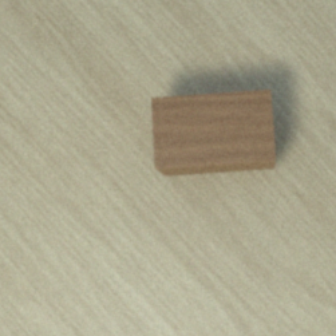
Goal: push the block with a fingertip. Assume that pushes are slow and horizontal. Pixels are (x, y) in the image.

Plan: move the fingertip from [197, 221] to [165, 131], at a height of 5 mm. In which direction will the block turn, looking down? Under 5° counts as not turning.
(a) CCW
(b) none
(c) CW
c
